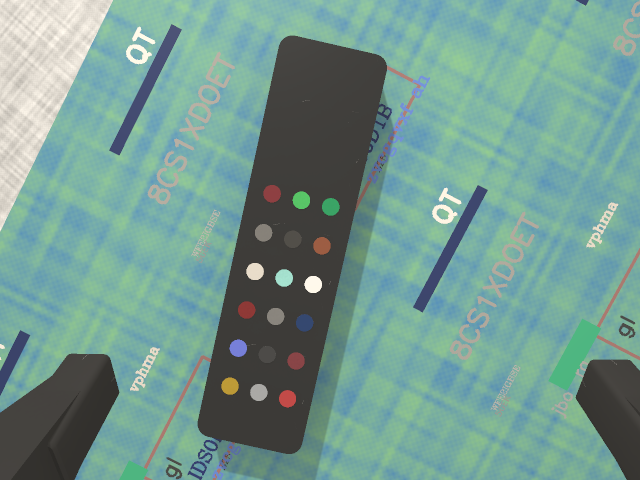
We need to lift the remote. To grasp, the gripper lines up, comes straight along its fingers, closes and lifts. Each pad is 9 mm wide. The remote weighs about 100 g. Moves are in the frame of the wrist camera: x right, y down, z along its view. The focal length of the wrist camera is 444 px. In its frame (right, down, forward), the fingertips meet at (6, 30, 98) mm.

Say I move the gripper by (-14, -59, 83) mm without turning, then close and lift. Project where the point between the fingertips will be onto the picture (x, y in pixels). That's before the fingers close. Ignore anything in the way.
(301, 170)

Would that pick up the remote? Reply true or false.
true
